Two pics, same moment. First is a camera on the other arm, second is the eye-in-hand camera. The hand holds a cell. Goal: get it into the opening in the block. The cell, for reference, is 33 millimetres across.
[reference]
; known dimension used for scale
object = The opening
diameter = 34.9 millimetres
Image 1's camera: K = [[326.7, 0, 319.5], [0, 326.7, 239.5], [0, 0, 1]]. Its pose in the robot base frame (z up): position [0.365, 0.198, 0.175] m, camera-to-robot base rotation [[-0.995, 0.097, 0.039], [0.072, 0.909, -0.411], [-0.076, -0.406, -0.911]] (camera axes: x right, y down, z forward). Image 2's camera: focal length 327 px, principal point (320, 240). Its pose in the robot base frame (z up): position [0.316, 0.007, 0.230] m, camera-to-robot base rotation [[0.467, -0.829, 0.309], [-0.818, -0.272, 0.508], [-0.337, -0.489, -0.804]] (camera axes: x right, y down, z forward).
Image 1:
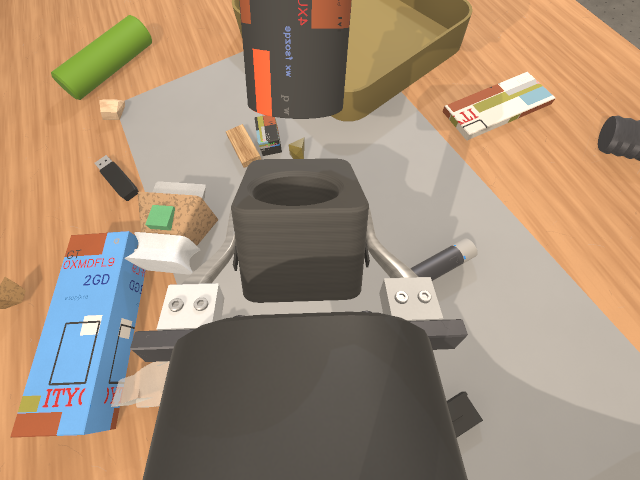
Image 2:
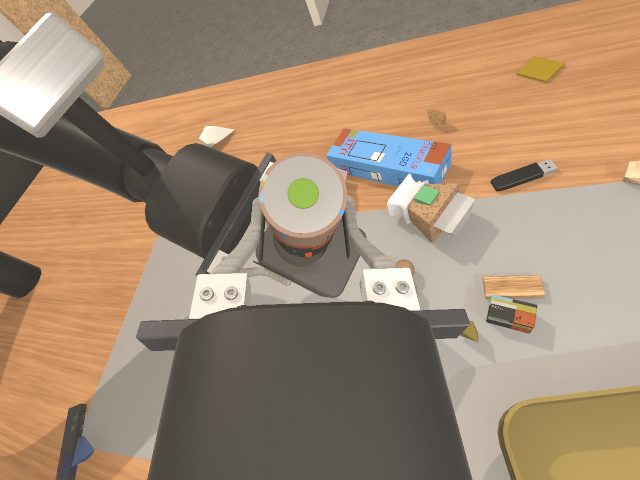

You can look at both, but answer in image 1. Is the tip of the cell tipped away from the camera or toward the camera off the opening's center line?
away
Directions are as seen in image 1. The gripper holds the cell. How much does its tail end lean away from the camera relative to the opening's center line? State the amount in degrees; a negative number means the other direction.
-6
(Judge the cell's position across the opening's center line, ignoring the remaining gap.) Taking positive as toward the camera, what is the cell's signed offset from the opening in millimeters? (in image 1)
+2 mm
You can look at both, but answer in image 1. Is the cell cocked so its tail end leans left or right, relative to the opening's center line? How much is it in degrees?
right, 2°
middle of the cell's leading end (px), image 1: (295, 105)
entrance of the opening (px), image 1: (295, 186)
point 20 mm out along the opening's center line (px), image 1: (294, 135)
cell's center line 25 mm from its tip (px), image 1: (295, 20)
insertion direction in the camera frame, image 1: [-0.01, 0.86, 0.50]
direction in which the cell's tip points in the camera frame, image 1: [-0.04, 0.81, 0.59]
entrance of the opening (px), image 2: (303, 236)
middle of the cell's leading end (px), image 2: (304, 227)
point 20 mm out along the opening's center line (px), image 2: (306, 231)
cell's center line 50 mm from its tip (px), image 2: (303, 202)
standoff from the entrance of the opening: 30 mm
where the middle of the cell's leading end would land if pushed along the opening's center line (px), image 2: (299, 236)
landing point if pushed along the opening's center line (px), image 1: (298, 188)
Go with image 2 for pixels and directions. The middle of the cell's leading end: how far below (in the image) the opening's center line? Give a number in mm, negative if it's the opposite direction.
0
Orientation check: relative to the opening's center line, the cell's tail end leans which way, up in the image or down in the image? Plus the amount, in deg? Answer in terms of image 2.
up, 1°
